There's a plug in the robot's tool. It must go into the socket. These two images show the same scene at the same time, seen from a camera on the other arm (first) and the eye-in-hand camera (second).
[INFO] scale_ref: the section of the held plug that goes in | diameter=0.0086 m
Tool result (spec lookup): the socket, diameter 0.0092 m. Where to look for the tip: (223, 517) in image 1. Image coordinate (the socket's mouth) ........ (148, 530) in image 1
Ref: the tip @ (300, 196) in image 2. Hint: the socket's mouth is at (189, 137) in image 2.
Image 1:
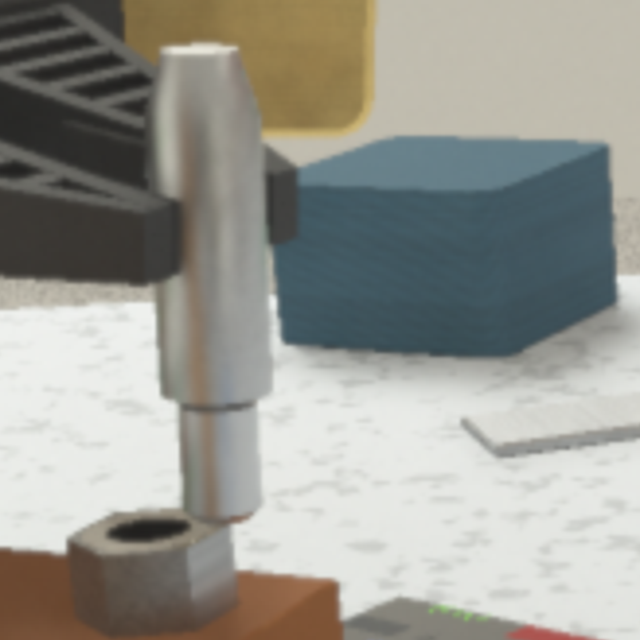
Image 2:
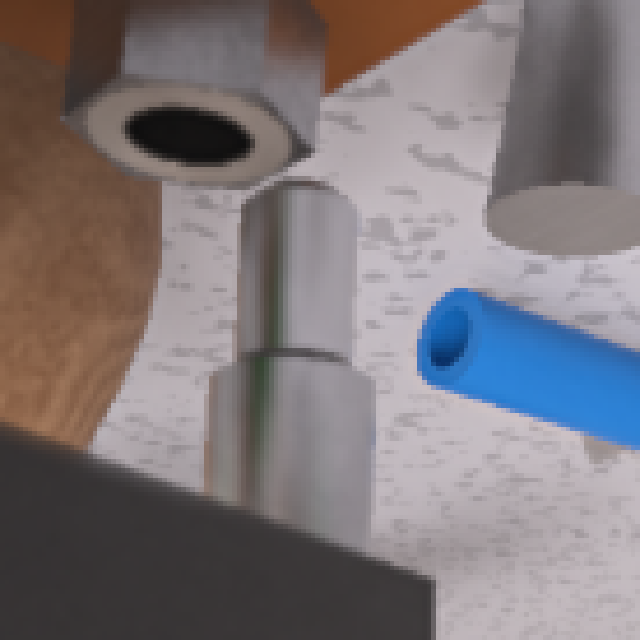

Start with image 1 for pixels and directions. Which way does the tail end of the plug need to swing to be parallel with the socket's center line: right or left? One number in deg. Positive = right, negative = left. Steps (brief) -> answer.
Tip at (223, 517)
50 mm back along its center line: (199, 50)
If it were straight, that would be at (173, 52)
The difference has a component of 25.8 px right
At about 9.92 px/mm, that's 25.8 / 9.92 = 2.6 mm
Its tail end leans asin(2.6 / 50) = 3° that way, so its tip points left
=> -3
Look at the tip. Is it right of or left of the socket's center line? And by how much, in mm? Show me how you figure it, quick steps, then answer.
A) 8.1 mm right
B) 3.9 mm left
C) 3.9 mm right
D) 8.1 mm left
Tip at (223, 517), socket at (148, 530)
Gap along the axis ≈ 1.8 mm
Pushed straight in, it lands at (224, 533)
Its miss has a component of 75.6 px right
Scale that way ≈ 9.38 px/mm
Offset = 75.6 / 9.38 = 8.1 mm
=> A
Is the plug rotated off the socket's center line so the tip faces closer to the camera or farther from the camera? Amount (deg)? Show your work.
If it were straight, the plug would be seen about 73° from end-on
It's seen about 74° from end-on
Its tail end leans 74 - 73 = 1° farther from the camera, so its tip points closer to the camera
=> 1 deg closer
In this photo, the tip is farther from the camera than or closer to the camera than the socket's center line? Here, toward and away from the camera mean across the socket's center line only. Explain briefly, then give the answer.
Image 1: tip at (223, 517), socket at (148, 530)
Image 2: tip at (300, 196), socket at (189, 137)
Let g be the gap along the axis, d the offset away from image 1's camera, and s the offset to the right in image 1
s ≈ 8.1 mm
In image 1 it looks 0.5 mm out along the axis: 0.96 g + 0.29 d = 0.5
In image 2 it looks 3.0 mm out along the axis: 0.9 g - 0.43 d - 0.05 s = 3.0
Solving: g = 1.8 mm, d = -4.2 mm
=> closer
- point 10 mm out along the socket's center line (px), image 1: (138, 442)
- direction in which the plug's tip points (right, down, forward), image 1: [0.00, 0.96, 0.29]
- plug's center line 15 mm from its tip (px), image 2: (291, 398)
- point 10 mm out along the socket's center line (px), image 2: (174, 275)
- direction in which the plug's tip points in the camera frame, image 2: [0.04, -0.99, 0.12]
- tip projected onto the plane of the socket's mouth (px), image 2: (302, 173)
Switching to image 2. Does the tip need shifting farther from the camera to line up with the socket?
no
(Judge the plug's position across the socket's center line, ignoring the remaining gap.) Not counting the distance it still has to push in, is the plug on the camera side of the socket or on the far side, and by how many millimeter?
On the far side, 3.6 mm.
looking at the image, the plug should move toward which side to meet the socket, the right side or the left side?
the left side
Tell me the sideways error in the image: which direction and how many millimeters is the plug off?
Right, 8.3 mm
